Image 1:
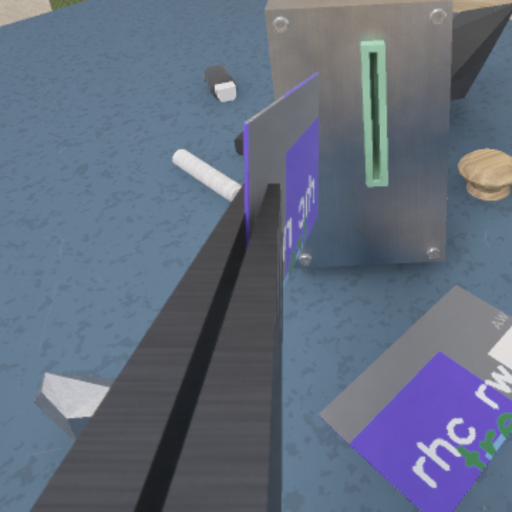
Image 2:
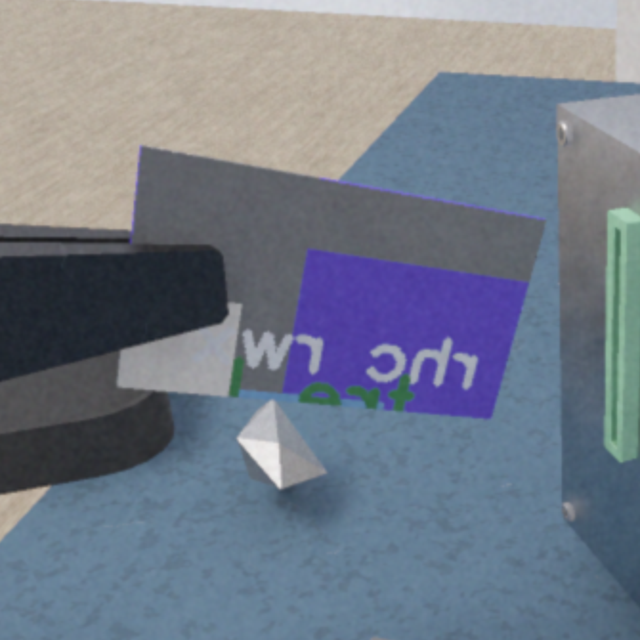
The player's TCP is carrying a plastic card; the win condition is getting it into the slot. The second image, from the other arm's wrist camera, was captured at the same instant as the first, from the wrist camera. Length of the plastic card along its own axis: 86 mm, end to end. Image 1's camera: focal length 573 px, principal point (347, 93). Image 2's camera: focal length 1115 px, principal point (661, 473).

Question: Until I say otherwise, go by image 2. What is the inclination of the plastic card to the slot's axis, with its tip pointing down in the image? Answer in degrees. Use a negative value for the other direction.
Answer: 18

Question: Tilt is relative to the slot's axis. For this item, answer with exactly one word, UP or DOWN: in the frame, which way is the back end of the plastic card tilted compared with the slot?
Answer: UP

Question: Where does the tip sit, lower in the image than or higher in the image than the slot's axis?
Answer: Higher

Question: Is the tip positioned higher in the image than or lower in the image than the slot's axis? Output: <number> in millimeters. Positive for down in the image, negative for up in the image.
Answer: -9

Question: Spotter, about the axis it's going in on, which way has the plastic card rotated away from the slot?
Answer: Clockwise

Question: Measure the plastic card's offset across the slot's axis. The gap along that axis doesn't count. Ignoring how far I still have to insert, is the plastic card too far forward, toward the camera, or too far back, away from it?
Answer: It's too far back.

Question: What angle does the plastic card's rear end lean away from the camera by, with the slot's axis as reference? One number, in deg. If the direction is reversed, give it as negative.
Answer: -1
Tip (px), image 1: (317, 145)
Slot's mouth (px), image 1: (375, 120)
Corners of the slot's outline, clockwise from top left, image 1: (369, 52), (377, 52), (380, 180), (373, 180)
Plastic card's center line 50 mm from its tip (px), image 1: (285, 190)
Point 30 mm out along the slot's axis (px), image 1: (380, 161)
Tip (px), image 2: (517, 323)
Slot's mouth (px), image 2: (615, 343)
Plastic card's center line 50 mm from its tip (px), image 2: (306, 295)
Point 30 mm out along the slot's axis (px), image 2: (496, 370)
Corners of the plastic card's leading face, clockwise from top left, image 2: (544, 224), (545, 225), (492, 414), (492, 413)
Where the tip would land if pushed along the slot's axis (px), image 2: (572, 312)
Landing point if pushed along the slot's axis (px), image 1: (318, 126)
